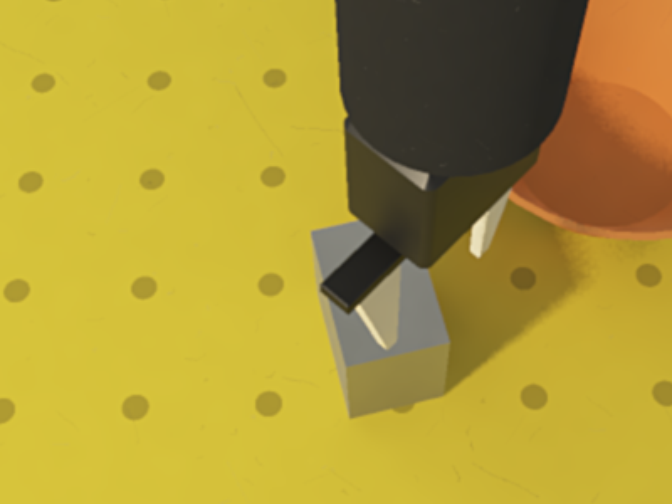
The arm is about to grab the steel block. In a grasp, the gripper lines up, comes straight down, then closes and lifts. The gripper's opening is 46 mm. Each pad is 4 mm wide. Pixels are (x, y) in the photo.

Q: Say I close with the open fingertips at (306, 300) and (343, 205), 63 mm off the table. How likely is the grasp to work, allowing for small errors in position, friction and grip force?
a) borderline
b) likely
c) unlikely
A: c
